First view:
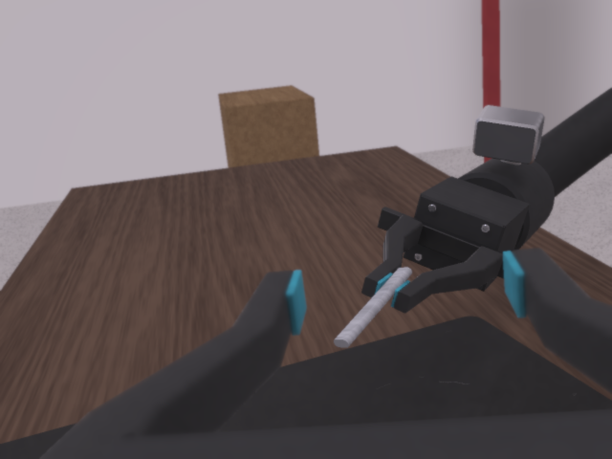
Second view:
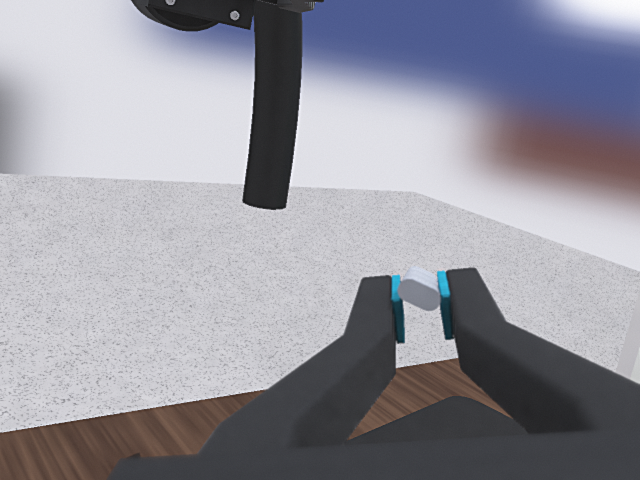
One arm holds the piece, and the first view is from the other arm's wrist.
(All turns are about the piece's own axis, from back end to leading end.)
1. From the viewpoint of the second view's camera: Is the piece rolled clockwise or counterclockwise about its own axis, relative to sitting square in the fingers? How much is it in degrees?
clockwise, 30°

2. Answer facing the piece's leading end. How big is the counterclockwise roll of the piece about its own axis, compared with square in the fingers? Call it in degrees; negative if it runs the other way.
30
